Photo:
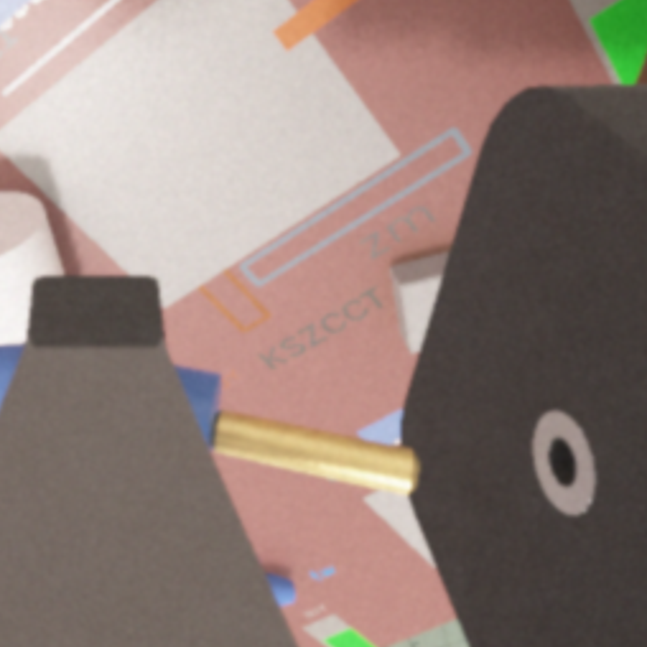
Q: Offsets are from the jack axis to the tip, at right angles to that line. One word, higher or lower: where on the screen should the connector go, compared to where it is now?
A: higher
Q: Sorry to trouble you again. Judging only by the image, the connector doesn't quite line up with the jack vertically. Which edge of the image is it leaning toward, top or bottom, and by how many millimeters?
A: Bottom, 0.9 mm
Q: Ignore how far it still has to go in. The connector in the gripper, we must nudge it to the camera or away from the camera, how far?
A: Away from the camera, 0.7 mm.
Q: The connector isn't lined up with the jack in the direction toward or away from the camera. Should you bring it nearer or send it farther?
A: Farther
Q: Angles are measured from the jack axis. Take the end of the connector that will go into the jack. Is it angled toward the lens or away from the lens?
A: Toward the lens
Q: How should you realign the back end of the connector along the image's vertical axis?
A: Tilt it down
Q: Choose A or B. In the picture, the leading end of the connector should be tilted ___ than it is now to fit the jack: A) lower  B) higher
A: B
